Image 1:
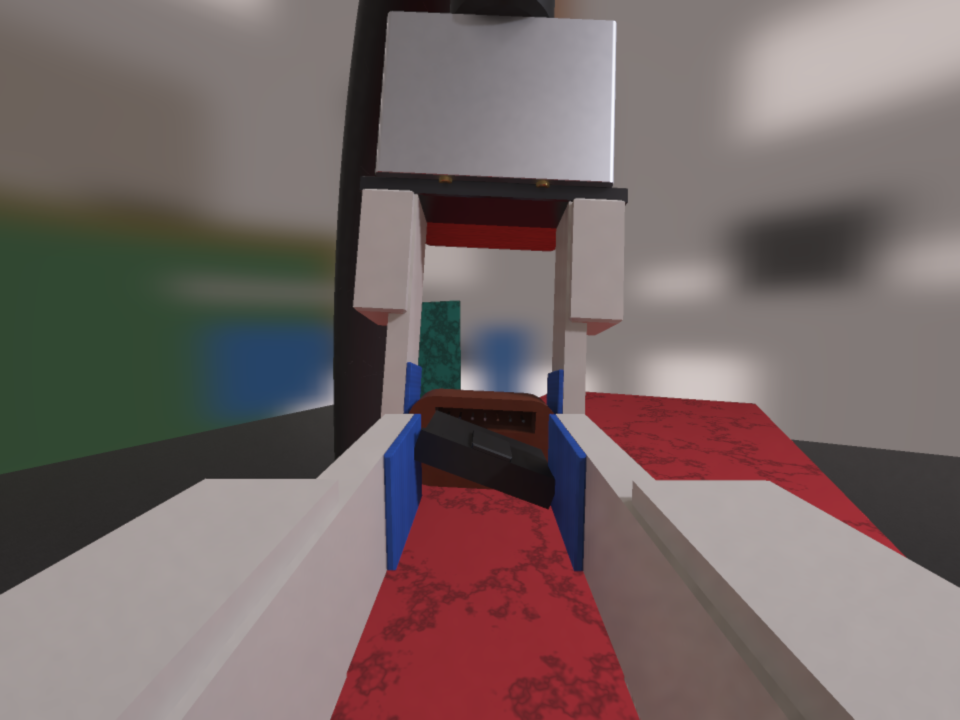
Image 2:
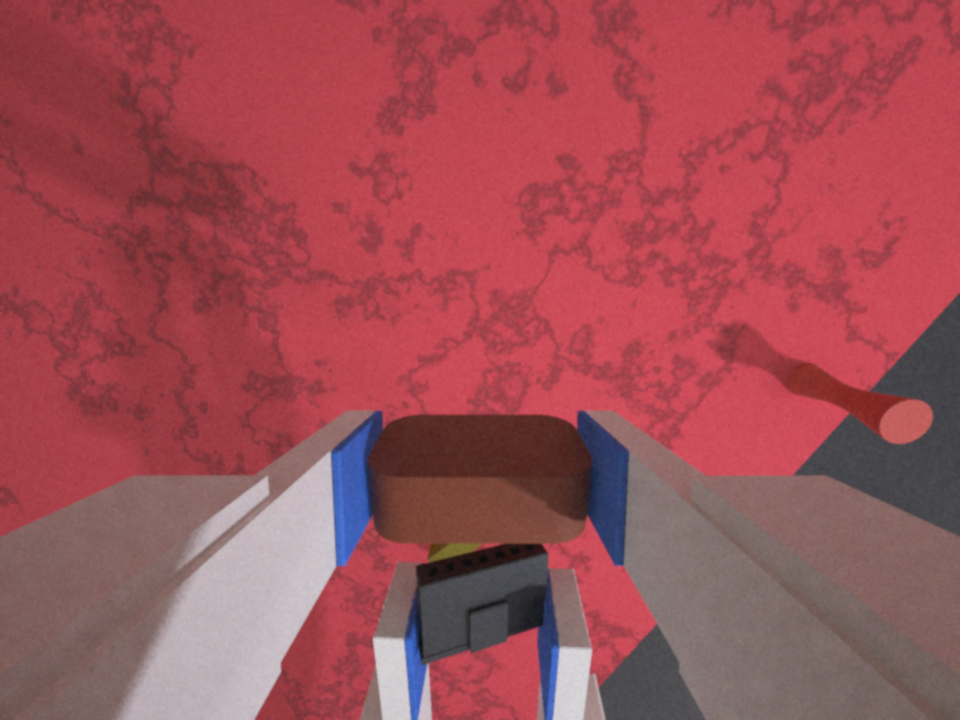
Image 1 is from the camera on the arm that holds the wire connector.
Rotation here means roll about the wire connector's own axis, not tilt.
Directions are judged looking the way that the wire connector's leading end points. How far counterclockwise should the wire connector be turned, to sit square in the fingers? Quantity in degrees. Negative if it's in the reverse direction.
21
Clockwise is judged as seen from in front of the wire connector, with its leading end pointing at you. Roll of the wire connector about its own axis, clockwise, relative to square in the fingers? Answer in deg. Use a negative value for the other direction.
-21
